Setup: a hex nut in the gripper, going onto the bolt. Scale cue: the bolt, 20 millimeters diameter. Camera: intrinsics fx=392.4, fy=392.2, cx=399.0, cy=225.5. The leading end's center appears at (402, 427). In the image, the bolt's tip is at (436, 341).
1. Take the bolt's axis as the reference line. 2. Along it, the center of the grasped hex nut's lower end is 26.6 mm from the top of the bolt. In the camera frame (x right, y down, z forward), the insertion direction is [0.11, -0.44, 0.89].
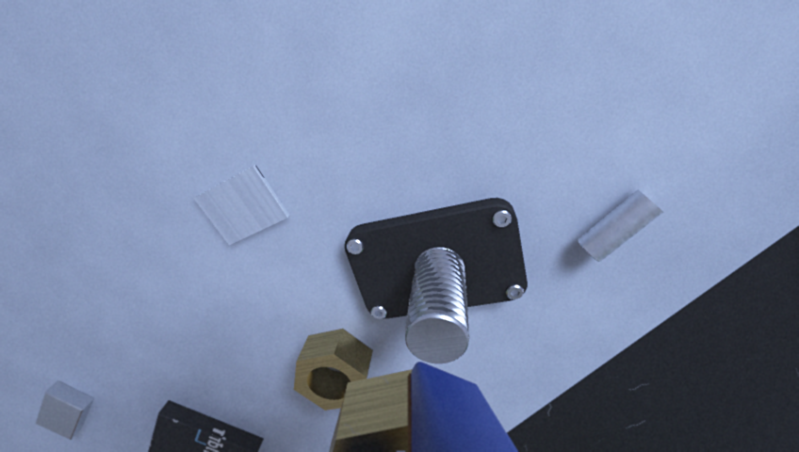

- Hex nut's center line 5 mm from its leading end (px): (402, 444)
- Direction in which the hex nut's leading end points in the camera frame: [0.01, -0.29, 0.96]
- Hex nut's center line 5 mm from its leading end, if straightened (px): (400, 446)
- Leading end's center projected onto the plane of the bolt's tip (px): (411, 349)
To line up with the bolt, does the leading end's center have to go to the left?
No
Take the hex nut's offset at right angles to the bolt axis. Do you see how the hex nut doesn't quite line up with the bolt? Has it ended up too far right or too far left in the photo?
It's ended up too far left.
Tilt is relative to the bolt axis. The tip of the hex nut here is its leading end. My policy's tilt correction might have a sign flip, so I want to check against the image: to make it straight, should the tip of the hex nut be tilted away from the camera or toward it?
The tip should be tilted toward the camera.
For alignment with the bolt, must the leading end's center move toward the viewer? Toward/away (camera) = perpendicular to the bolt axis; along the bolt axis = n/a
Yes
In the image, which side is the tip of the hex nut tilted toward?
Left
